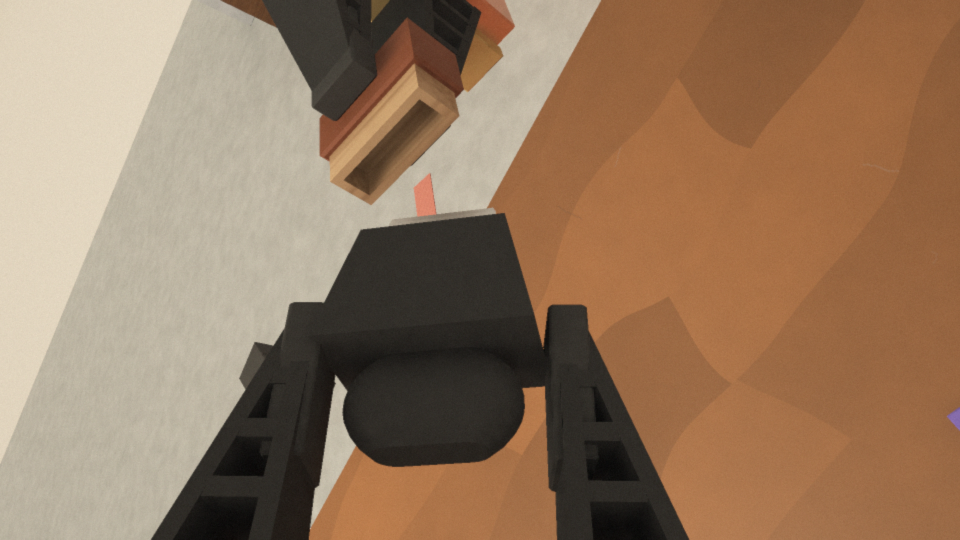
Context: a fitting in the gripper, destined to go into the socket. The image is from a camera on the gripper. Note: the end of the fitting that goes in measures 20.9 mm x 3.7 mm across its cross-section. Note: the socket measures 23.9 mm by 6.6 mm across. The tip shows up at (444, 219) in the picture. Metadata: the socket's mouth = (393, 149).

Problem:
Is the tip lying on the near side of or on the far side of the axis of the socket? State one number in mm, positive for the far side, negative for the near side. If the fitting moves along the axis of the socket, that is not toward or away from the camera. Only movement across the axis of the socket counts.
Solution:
9
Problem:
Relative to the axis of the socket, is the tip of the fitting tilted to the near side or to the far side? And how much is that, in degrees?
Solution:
near side, 8 degrees
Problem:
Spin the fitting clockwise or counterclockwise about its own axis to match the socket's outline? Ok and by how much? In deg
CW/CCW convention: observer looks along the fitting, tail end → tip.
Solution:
counterclockwise, 35 degrees
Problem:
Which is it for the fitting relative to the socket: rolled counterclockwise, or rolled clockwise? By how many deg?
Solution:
clockwise, 35 degrees
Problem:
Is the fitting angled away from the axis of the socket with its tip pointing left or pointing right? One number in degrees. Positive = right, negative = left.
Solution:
10
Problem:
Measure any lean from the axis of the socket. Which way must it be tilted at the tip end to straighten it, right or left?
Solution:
left
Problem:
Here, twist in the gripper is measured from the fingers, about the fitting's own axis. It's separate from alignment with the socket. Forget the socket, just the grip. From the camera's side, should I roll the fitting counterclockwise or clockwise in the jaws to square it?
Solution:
clockwise
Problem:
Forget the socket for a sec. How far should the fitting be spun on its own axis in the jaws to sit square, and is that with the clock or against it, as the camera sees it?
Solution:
11 degrees with the clock
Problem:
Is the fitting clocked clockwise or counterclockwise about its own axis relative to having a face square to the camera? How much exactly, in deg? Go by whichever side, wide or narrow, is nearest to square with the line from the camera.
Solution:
counterclockwise, 16 degrees
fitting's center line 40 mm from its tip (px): (433, 407)
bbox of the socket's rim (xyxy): [343, 99, 445, 195]
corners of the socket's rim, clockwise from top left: (419, 99), (445, 117), (369, 195), (343, 180)
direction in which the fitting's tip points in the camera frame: [0.02, -0.80, 0.59]
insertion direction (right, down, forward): [-0.15, -0.70, 0.70]
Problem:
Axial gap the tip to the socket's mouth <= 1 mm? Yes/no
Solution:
no
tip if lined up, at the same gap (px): (398, 190)
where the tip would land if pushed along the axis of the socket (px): (437, 178)
